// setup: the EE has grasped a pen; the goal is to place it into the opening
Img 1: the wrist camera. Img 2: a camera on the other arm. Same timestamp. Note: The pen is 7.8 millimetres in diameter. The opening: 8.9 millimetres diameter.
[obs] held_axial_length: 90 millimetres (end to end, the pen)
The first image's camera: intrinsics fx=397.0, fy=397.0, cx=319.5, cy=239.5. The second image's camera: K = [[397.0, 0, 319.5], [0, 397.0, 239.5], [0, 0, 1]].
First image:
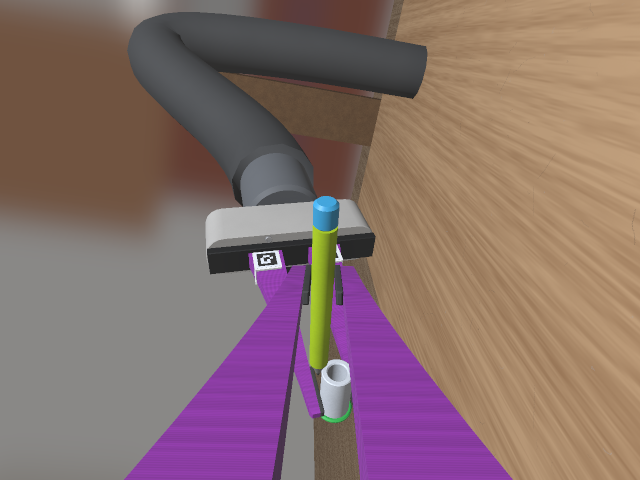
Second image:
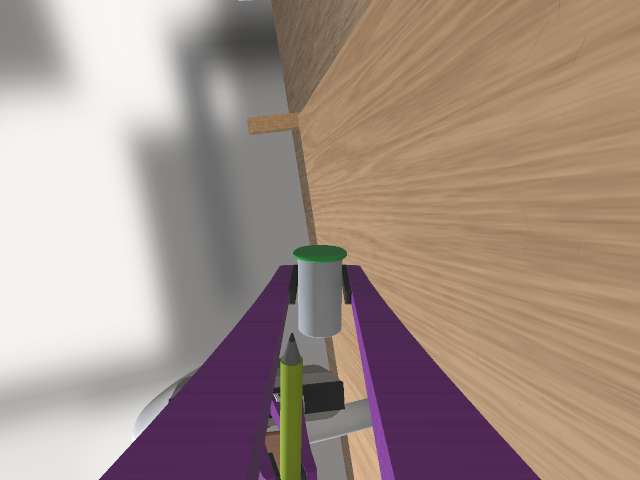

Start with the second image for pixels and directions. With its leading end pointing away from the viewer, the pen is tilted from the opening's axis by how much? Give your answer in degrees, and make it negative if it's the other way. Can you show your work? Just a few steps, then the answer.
Leading end at (292, 333)
50 mm back along its center line: (290, 453)
If it were straight, that would be at (294, 460)
The difference has a component of 6.7 px away from the viewer
At about 2.01 px/mm, that's 6.7 / 2.01 = 3.3 mm
Its back end leans asin(3.3 / 50) = 4° that way, so its leading end points toward the viewer
So: -4

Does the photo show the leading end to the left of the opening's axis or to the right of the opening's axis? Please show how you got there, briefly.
Leading end at (292, 333), opening at (319, 328)
Gap along the axis ≈ 2.4 mm
Pushed straight in, it lands at (291, 327)
Its miss has a component of 28.0 px to the left
Scale that way ≈ 2.97 px/mm
Offset = 28.0 / 2.97 = 9.4 mm
So: left

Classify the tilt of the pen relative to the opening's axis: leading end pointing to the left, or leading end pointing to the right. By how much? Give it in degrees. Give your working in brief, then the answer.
Leading end at (292, 333)
50 mm back along its center line: (290, 453)
If it were straight, that would be at (294, 460)
The difference has a component of 3.7 px to the left
At about 2.71 px/mm, that's 3.7 / 2.71 = 1.4 mm
Its back end leans asin(1.4 / 50) = 2° that way, so its leading end points to the right
So: right, 2°

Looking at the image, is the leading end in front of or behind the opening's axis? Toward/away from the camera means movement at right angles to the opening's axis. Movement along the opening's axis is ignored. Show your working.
The second image: leading end at (292, 333), opening at (319, 328)
The first image: leading end at (317, 374), opening at (337, 371)
Let g be the gap along the axis, d the offset away from the second image's camera, and s the offset to the right in the second image
s ≈ -9.4 mm
In the second image it looks 1.6 mm out along the axis: 0.91 g - 0.42 d - 0.02 s = 1.6
In the first image it looks -2.2 mm out along the axis: 0.6 g - 0.76 d + 0.25 s = -2.2
Solving: g = 2.3 mm, d = 1.6 mm
So: behind
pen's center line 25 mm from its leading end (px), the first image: (319, 338)
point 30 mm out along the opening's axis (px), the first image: (342, 324)
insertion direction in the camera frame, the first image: [-0.05, 0.82, 0.57]
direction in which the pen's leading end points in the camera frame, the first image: [-0.03, 0.78, 0.63]
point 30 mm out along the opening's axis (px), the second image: (319, 408)
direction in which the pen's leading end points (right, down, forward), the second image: [0.03, -0.96, -0.27]
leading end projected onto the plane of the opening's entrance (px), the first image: (317, 377)
